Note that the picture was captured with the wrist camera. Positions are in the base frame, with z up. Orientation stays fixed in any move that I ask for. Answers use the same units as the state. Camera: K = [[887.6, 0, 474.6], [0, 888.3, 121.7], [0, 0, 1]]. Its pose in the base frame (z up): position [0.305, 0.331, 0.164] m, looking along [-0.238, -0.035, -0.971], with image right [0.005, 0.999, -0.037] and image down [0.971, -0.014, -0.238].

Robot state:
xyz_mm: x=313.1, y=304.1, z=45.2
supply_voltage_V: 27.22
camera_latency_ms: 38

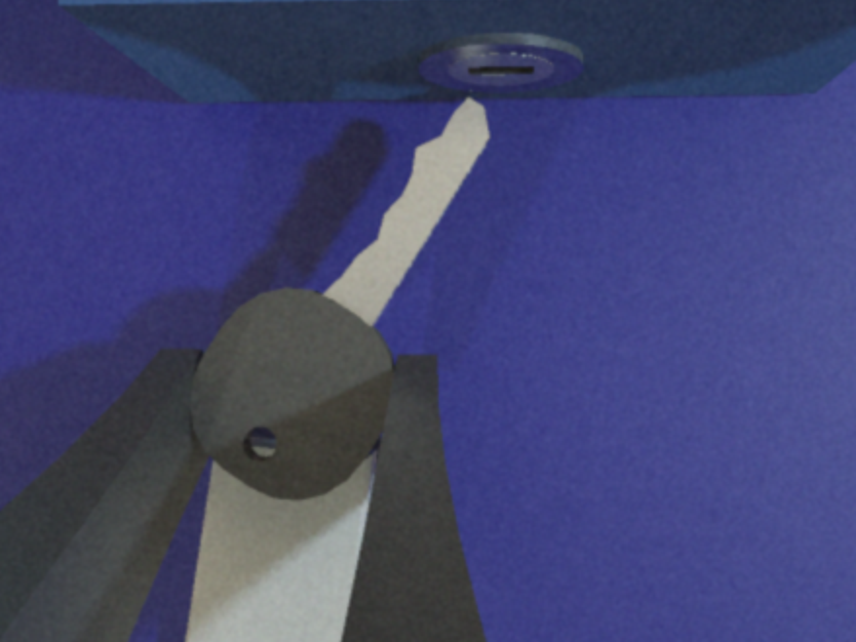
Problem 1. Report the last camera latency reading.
38 ms
